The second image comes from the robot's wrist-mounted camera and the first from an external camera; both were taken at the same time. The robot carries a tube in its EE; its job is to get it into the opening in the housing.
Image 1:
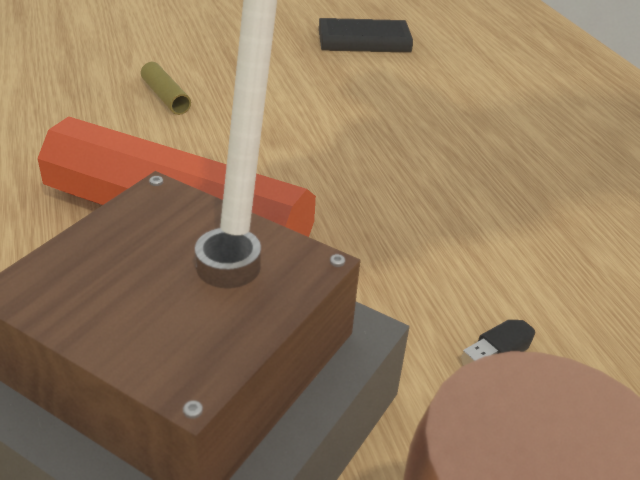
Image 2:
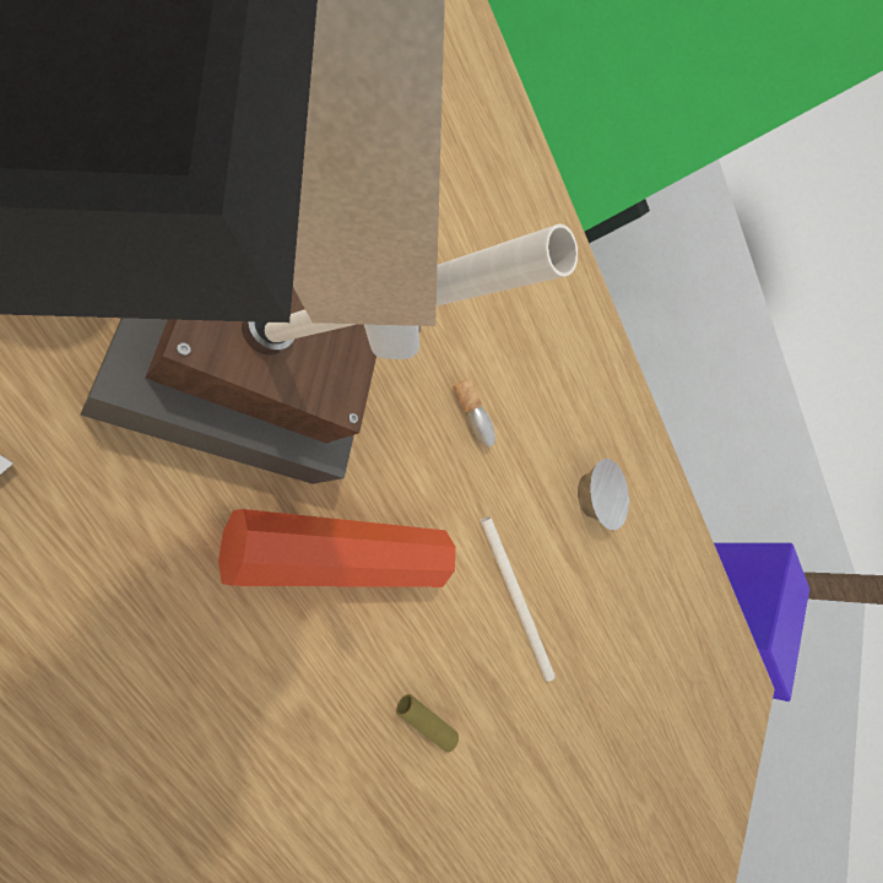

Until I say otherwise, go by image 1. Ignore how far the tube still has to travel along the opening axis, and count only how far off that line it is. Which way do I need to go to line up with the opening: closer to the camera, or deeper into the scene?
Closer to the camera.
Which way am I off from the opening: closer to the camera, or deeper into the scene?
Deeper into the scene.
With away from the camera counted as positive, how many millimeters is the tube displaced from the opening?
3.4 mm
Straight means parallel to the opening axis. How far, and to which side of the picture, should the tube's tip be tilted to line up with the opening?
7° to the right
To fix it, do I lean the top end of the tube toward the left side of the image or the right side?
Left side
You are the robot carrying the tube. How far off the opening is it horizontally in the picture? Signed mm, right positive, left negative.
+2.3 mm
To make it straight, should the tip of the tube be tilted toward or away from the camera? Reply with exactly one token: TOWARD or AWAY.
AWAY
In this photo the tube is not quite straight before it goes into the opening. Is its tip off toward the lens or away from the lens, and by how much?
Toward the lens, 11°
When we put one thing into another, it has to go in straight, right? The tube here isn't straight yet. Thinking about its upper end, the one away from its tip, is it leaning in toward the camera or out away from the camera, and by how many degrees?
Out away from the camera, 11 degrees.
